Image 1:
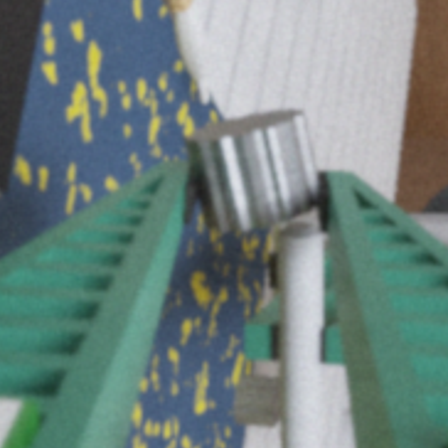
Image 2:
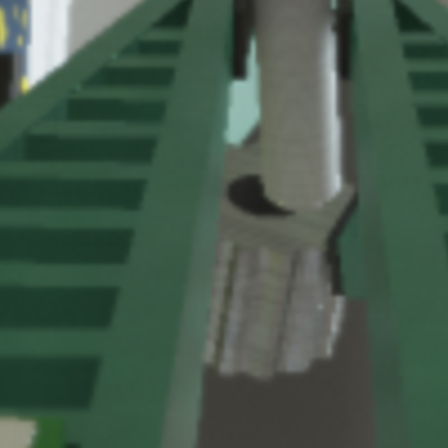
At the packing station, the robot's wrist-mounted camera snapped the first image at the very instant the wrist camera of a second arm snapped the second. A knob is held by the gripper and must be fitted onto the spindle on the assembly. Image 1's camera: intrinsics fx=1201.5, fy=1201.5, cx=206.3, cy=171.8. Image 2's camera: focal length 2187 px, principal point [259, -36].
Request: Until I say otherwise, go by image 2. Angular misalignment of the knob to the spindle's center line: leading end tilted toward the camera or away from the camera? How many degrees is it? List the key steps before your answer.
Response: Leading end at [264, 196]
10 mm back along its center line: [248, 288]
If it were straight, that would be at [269, 293]
The difference has a component of 4.1 px away from the camera
At about 6.04 px/mm, that's 4.1 / 6.04 = 0.7 mm
Its back end leans asin(0.7 / 10) = 4° that way, so its leading end points toward the camera
Answer: Toward, 4 deg
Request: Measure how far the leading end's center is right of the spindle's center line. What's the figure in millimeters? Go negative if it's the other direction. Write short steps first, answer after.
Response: Leading end at [264, 196], spindle at [302, 199]
Gap along the axis ≈ 3.2 mm
Pushed straight on, it lands at [262, 163]
Its miss has a component of 38.0 px left
Scale that way ≈ 11.7 px/mm
Offset = 38.0 / 11.7 = 3.2 mm
Answer: -3.2
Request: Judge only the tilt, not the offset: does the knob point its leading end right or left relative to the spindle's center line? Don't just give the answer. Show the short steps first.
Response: Leading end at [264, 196]
10 mm back along its center line: [248, 288]
If it were straight, that would be at [269, 293]
The difference has a component of 21.3 px left
At about 11.18 px/mm, that's 21.3 / 11.18 = 1.9 mm
Its back end leans asin(1.9 / 10) = 11° that way, so its leading end points right
Answer: Right
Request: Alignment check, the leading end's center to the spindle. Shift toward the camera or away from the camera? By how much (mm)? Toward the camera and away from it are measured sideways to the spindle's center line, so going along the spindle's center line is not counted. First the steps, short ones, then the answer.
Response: Image 2: leading end at [264, 196], spindle at [302, 199]
Image 1: leading end at [263, 212], spindle at [300, 225]
Let g be the gap along the axis, d the offset away from image 2's camera, and s the offset to the right in image 2
s ≈ -3.3 mm
In image 2 it looks -0.5 mm out along the axis: 0.87 g - 0.5 d - 0.01 s = -0.5
In image 1 it looks -5.2 mm across the axis (right is positive): -0.33 d + 0.94 s = -5.2
Solving: g = 3.0 mm, d = 6.4 mm
Answer: Toward, 6.4 mm
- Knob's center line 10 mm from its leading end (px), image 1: [248, 145]
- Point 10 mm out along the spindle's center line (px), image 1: [299, 158]
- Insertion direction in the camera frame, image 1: [0.02, 0.98, 0.21]
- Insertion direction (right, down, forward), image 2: [-0.05, -0.91, -0.40]
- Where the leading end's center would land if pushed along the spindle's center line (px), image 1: [263, 234]
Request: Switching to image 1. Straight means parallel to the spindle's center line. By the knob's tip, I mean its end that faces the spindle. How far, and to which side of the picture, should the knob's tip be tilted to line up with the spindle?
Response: 12° to the left
